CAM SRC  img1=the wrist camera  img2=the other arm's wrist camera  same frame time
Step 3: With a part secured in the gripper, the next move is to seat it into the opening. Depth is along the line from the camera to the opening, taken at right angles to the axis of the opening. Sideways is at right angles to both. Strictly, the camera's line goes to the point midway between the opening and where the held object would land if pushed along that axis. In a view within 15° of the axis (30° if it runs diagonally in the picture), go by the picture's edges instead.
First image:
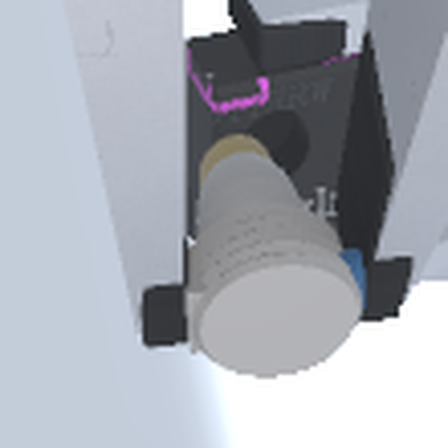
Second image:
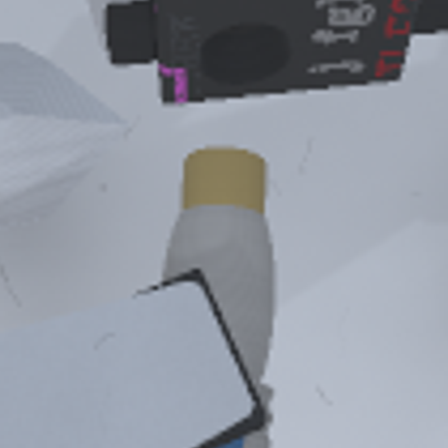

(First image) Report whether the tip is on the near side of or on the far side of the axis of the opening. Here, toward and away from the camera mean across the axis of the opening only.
near side

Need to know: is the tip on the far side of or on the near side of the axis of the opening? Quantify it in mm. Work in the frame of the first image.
near side, 7.4 mm

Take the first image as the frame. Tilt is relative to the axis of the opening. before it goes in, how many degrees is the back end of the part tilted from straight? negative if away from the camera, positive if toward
+13.8°
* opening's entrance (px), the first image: (274, 148)
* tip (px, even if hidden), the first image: (235, 172)
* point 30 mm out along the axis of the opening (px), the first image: (344, 263)
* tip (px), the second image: (225, 162)
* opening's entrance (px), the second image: (244, 55)
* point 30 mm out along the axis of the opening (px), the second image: (276, 275)
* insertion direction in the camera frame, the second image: [-0.10, -0.95, 0.30]
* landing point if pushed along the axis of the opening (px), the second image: (217, 102)
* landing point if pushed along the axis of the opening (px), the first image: (216, 140)
